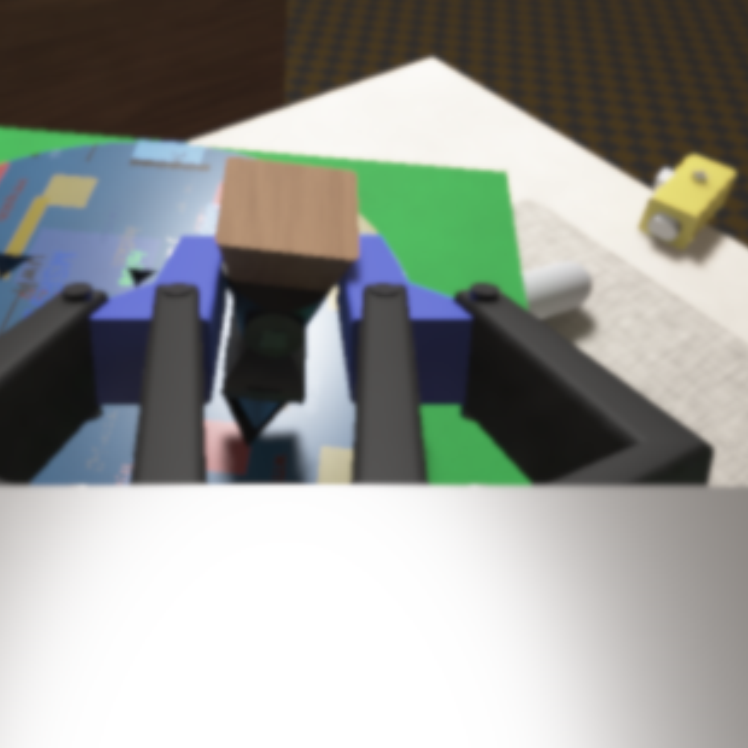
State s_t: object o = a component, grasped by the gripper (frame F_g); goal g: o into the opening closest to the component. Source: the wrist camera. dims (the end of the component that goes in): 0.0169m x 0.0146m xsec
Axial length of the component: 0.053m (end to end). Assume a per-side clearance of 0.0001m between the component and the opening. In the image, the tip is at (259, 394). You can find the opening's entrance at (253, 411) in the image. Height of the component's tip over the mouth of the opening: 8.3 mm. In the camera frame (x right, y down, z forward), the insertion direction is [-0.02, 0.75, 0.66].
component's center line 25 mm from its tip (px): (271, 315)
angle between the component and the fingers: 68 degrees
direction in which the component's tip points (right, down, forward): [-0.12, 0.73, 0.68]
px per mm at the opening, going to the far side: 3.6
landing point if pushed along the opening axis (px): (259, 418)
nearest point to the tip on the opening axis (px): (253, 387)

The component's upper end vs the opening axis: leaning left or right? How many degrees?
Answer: 6 degrees right

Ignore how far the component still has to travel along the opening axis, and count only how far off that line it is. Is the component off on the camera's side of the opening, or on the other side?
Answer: the camera's side

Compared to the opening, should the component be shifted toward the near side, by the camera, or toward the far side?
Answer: Toward the far side, 2 mm.
